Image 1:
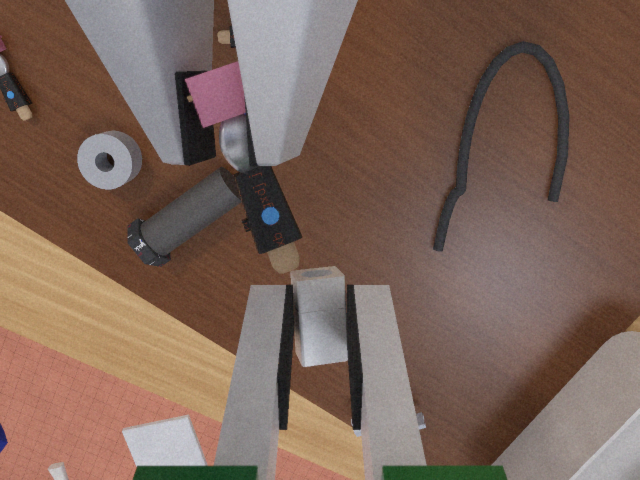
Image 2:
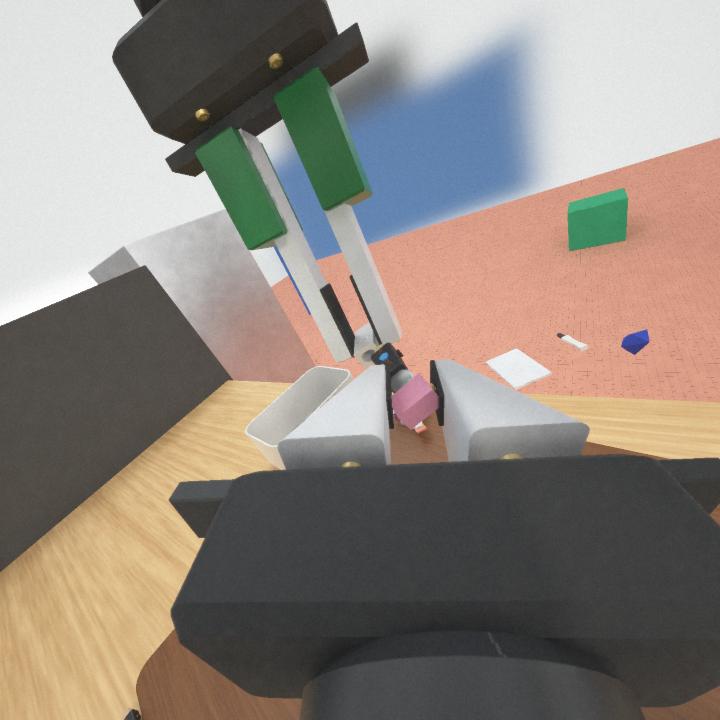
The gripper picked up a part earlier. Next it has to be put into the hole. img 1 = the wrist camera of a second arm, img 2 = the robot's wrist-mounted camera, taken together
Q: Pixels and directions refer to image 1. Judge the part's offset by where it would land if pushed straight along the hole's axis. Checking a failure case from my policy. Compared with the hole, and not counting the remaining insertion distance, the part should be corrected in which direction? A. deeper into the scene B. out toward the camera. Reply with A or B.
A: A

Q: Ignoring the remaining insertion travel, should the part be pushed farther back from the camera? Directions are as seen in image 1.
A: Yes.

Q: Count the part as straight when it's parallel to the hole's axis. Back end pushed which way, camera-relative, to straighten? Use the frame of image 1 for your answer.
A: Away from the camera.

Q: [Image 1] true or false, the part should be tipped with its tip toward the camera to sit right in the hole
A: true

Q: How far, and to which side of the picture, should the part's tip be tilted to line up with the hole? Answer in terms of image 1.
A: 15.8° to the left

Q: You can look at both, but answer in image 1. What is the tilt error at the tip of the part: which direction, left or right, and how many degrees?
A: Right, 15.8°

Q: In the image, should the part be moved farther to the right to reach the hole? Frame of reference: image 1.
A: Yes

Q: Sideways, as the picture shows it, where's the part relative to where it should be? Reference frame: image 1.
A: Too far left
